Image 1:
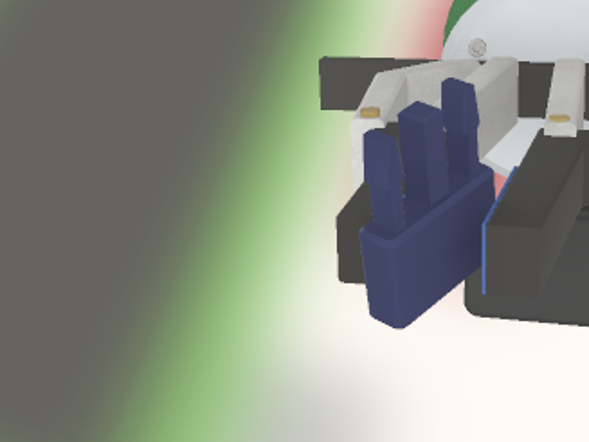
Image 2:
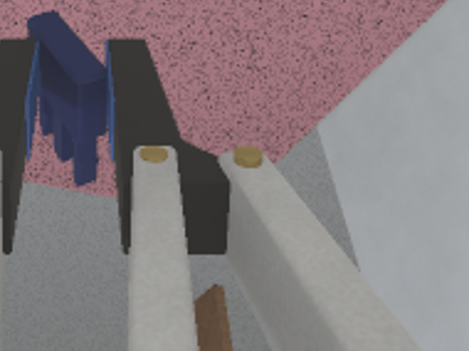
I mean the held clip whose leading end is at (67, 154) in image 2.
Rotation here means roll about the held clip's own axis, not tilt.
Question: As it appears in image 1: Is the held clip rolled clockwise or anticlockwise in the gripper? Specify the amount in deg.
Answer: clockwise, 27.6°
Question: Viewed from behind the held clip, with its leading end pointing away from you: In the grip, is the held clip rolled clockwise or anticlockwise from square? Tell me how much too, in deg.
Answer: anticlockwise, 27.6°
